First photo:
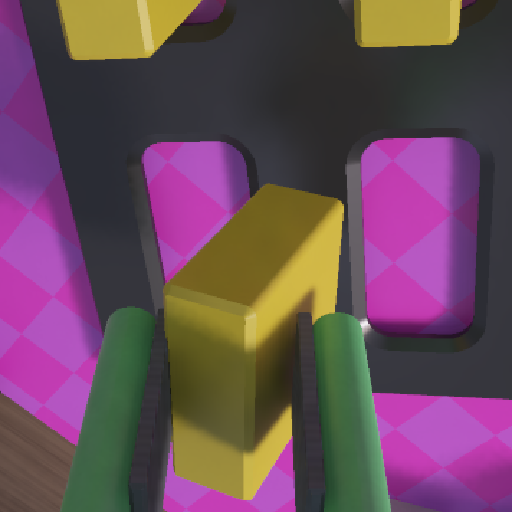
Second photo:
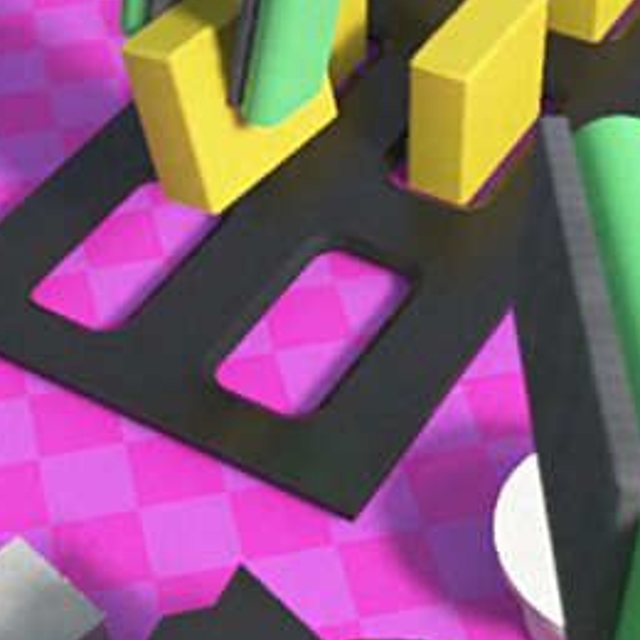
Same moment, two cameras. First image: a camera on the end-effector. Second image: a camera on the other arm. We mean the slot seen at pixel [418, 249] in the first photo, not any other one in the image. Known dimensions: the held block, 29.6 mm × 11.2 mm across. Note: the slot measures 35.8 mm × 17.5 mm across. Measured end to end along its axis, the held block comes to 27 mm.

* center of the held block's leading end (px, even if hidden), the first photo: (299, 284)
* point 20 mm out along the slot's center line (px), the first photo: (409, 321)
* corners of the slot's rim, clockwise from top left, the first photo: (358, 142), (481, 140), (472, 344), (366, 340)
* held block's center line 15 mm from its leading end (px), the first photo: (253, 345)
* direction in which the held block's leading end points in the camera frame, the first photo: [0.44, -0.55, 0.71]
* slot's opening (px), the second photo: (315, 320)
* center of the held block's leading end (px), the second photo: (252, 159)
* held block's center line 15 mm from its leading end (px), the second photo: (230, 75)
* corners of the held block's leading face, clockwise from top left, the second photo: (170, 200), (286, 107), (332, 118), (216, 215)
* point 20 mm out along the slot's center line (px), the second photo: (313, 223)
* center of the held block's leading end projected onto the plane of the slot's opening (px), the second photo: (258, 262)
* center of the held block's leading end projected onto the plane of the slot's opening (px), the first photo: (323, 211)
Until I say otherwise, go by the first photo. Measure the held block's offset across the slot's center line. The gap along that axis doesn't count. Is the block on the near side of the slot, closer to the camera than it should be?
Yes
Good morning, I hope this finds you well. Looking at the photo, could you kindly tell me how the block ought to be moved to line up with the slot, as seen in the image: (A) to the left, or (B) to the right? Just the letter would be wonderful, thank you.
B
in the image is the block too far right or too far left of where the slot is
too far left
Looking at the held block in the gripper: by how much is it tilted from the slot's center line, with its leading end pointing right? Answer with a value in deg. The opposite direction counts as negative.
+13
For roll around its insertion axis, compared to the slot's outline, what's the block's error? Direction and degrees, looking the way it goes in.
Clockwise 7°
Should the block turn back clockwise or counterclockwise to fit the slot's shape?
counterclockwise
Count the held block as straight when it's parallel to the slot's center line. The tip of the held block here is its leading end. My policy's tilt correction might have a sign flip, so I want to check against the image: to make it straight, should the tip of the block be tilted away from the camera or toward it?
The tip should be tilted away from the camera.
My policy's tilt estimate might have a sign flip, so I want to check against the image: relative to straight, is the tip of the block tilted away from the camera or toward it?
The tip is tilted toward the camera.
